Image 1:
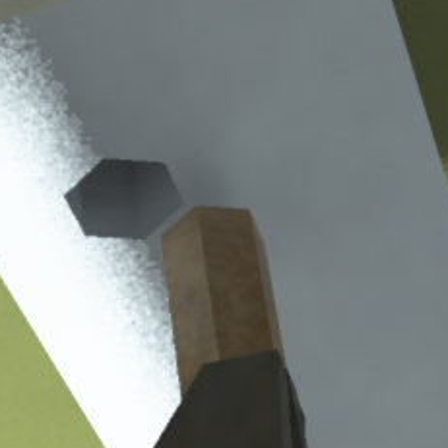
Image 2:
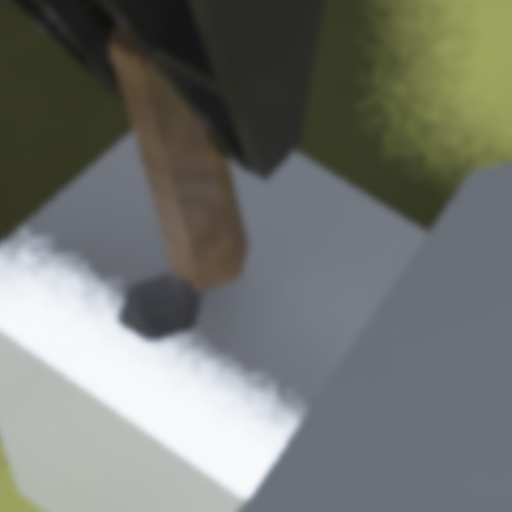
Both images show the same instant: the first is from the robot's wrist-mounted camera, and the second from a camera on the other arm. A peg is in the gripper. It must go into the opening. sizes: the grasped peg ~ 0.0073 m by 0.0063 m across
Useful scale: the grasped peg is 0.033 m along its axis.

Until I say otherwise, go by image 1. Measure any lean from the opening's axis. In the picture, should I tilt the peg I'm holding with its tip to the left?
Yes

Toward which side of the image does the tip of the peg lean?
Right

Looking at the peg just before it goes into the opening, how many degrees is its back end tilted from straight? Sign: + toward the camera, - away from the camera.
-2.0°

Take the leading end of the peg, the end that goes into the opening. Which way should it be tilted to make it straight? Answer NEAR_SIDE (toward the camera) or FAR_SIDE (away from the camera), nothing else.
FAR_SIDE

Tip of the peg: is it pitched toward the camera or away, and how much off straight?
Toward, 2.0°

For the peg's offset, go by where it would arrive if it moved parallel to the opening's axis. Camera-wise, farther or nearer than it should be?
Farther

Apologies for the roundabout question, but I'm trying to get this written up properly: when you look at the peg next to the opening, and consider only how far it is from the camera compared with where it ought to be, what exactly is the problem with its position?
It's too far from the camera

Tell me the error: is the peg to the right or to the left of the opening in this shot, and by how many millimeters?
To the right, 5.5 millimeters

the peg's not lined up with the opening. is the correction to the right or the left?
to the left

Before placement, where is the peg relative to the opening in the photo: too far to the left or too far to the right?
It's too far to the right.
